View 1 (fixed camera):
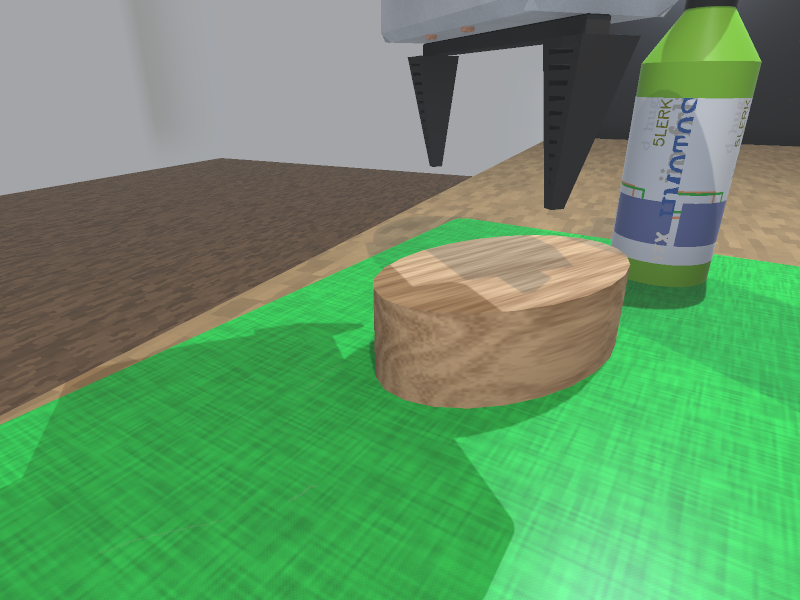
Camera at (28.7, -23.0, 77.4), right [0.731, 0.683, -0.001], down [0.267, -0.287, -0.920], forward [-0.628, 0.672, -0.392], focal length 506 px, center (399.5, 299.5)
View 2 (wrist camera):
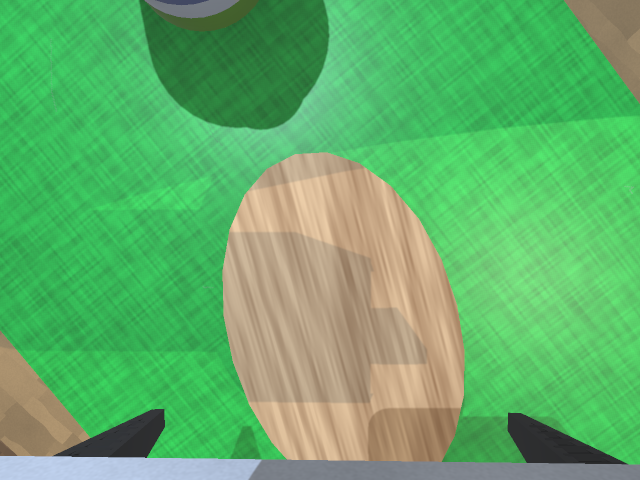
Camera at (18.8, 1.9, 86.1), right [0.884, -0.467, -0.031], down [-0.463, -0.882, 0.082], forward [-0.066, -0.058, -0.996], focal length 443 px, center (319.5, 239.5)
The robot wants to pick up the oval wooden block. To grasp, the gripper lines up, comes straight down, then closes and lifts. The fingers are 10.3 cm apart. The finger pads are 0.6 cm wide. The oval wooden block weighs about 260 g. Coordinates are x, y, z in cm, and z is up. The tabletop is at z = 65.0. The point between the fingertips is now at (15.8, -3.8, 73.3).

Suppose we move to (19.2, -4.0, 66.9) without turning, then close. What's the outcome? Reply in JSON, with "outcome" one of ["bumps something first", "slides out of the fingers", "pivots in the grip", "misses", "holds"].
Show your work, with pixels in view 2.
Open fingertips: (287, 320) and (523, 321)
Their height above the table: 1.9 cm
Way in: a finger hits the oval wooden block at (281, 343).
Answer: {"outcome": "bumps something first"}

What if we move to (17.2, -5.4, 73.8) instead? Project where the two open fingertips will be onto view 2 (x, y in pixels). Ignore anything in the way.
(224, 454) and (583, 459)

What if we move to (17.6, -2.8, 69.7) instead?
(226, 329) and (500, 330)
